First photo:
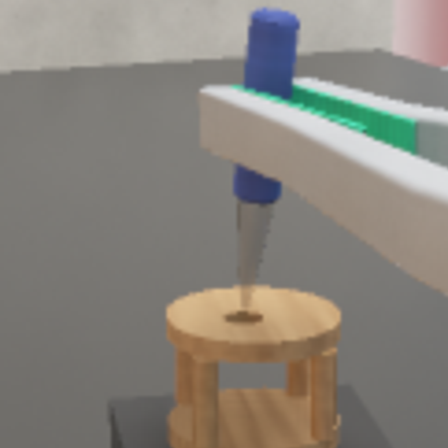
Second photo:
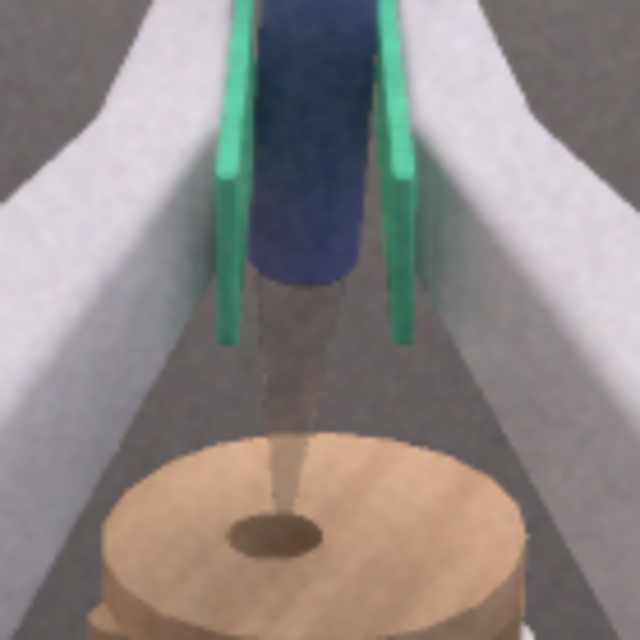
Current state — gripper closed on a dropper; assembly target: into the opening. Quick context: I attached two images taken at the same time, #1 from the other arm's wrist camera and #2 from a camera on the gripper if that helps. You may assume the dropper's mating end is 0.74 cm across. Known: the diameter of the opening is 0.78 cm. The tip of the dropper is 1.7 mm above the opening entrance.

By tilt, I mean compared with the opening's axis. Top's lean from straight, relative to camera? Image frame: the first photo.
2° toward the camera.
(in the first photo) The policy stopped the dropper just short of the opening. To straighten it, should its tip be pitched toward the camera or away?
Its tip should be pitched toward the camera.
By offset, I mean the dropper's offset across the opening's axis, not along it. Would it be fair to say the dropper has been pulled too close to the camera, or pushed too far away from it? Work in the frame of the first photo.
pushed
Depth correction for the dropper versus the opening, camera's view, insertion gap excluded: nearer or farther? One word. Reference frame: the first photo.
nearer
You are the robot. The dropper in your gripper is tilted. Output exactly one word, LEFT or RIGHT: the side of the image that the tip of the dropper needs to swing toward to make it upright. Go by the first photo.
RIGHT
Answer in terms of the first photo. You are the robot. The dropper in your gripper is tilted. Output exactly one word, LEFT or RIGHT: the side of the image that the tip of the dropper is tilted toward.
LEFT
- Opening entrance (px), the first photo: (243, 317)
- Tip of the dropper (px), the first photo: (244, 308)
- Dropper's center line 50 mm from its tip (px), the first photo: (271, 52)
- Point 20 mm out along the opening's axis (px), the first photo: (243, 217)
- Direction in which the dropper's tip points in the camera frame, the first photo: [-0.16, 0.91, 0.39]
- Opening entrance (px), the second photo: (274, 535)
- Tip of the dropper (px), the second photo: (282, 513)
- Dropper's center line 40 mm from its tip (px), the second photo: (316, 53)
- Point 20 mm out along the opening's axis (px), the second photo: (273, 304)
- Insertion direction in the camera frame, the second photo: [0.00, 0.98, 0.22]
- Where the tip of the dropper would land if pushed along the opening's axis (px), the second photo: (282, 532)
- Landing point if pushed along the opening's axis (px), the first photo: (244, 316)
